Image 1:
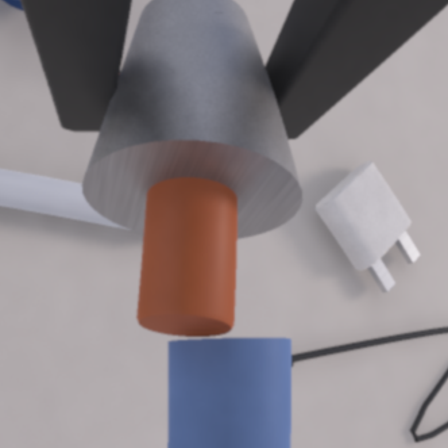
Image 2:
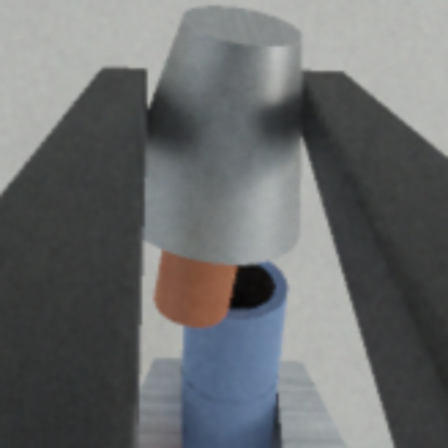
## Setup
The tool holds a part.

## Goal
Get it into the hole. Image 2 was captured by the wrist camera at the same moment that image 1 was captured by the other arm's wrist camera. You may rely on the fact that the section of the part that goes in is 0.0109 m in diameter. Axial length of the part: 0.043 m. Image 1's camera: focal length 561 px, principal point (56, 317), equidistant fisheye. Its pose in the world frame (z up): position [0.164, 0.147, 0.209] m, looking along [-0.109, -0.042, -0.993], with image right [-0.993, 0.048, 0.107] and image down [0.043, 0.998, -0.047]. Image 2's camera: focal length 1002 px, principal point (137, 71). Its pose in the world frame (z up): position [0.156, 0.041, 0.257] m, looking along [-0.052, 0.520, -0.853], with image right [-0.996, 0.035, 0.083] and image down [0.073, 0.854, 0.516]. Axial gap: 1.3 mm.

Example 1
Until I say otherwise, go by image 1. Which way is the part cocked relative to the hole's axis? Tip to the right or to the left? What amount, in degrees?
Left, 5°

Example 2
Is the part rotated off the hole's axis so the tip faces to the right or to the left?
Left

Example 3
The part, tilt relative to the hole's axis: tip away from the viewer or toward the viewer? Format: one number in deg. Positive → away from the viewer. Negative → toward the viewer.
-10

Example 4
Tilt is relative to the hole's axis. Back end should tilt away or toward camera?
toward

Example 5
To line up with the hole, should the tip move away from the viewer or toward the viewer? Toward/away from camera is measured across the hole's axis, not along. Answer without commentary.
Away

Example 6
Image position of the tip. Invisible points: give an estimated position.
(184, 326)

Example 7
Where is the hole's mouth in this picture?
(229, 340)

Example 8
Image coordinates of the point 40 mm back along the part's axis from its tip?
(194, 43)

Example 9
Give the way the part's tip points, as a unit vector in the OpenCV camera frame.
[-0.12, 0.97, -0.23]

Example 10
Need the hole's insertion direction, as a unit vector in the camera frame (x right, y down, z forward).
[0.00, 1.00, -0.08]

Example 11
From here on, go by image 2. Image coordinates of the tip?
(189, 306)

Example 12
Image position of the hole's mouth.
(236, 283)

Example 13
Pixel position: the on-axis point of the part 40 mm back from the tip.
(237, 49)

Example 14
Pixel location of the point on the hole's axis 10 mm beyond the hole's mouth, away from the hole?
(240, 231)

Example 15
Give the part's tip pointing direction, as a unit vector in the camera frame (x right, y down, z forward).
[-0.14, 0.93, 0.35]

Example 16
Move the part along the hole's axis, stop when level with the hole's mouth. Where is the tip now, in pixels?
(189, 313)

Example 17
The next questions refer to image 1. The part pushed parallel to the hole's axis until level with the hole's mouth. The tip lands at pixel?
(185, 338)
